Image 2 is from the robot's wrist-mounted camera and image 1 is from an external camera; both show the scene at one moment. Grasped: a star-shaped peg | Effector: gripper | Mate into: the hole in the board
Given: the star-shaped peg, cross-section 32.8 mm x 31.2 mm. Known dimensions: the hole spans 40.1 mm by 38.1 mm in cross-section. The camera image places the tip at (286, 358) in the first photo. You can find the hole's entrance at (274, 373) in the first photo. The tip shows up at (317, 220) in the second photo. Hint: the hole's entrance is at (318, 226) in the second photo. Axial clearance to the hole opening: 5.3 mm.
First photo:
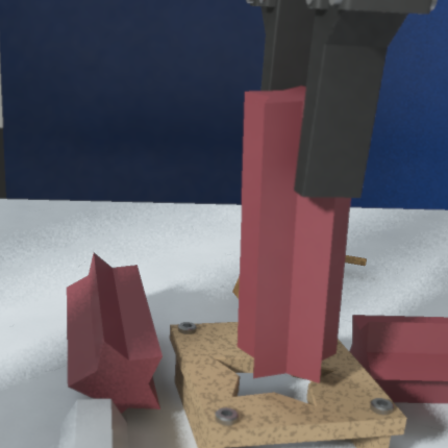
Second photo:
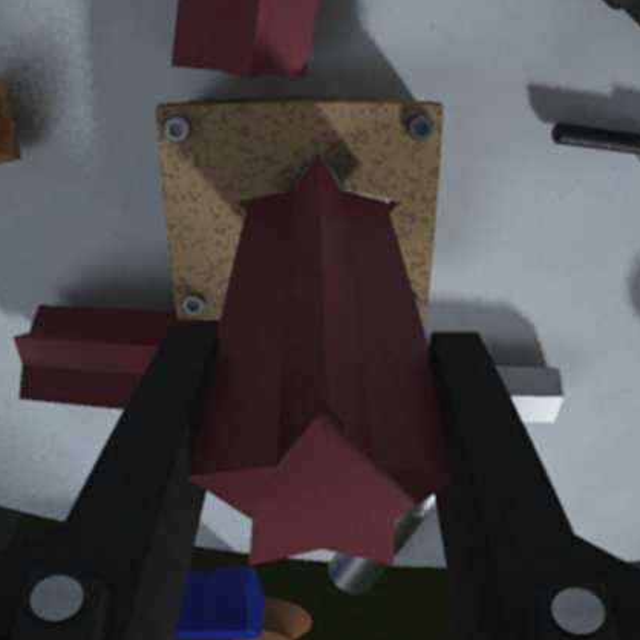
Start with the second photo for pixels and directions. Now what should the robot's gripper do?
Tilt the star-shaped peg's tail end 3 degrees toward the viewer, pivoting on its tip. Move the star-shaped peg 3.7 mm away from the viewer. Then push it straight in.
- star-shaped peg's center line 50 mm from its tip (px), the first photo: (295, 213)
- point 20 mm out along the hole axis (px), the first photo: (279, 318)
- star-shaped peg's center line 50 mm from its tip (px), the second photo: (320, 341)
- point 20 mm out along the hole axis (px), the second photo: (317, 259)
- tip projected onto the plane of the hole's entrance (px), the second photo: (317, 212)
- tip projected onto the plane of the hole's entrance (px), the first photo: (284, 372)
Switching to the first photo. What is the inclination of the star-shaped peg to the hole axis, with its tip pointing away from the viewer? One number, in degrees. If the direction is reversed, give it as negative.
+2
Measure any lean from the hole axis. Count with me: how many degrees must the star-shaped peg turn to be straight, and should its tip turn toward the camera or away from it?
2 degrees, toward the camera.
